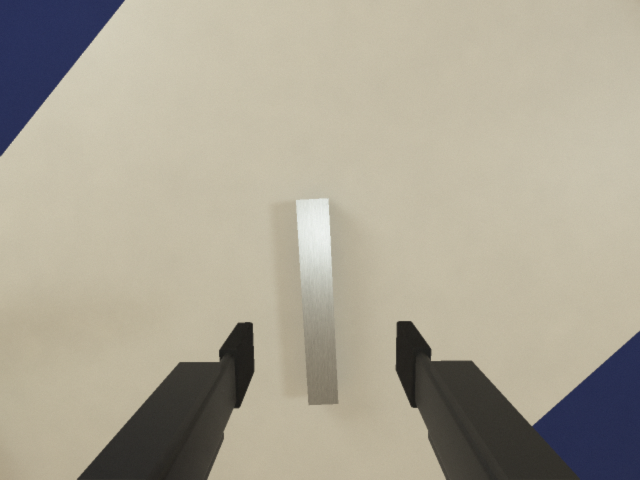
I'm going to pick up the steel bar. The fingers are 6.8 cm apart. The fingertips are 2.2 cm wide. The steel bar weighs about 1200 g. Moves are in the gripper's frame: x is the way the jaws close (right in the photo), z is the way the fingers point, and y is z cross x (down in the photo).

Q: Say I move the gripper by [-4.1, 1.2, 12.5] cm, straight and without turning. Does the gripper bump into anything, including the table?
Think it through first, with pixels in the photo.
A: Path of the gripper's tip: [324, 346] to [277, 295]
Height above the table: 17.8 cm to 5.3 cm
Nothing is in the way.
Answer: No.
